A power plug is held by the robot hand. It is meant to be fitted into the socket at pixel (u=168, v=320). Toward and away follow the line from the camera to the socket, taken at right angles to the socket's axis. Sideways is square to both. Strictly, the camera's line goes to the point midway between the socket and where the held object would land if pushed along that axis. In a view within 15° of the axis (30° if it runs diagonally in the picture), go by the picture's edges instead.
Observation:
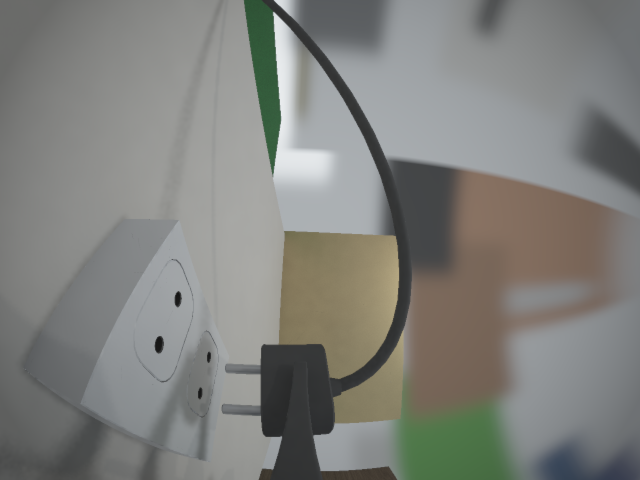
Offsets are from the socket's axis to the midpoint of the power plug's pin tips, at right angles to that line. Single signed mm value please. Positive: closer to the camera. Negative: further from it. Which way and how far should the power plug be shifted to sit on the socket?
30.2

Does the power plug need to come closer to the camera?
Yes.

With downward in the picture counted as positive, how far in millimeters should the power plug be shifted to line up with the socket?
-21.5 mm

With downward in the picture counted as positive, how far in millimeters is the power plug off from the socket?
+21.5 mm

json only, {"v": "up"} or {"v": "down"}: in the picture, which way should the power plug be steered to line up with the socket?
{"v": "up"}

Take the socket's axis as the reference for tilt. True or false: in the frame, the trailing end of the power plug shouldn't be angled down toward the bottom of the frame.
False

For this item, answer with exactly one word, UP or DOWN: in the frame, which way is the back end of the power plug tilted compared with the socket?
UP

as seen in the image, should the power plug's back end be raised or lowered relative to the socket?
it should be lowered.

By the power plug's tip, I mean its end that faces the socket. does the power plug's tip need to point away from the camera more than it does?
yes
